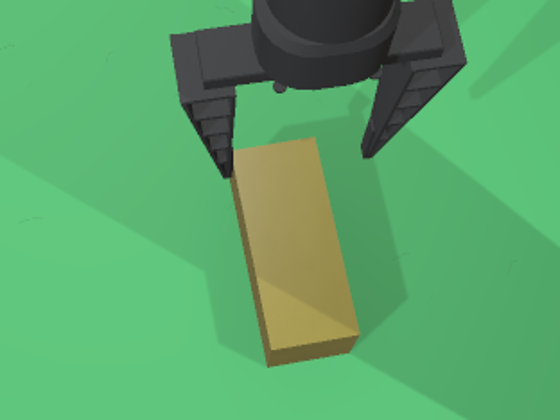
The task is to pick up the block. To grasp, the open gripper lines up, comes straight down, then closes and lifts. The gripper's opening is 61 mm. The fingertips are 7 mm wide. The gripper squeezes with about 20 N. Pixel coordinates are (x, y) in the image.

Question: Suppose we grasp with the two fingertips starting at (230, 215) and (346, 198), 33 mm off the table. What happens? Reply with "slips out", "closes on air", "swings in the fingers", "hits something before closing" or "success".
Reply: success
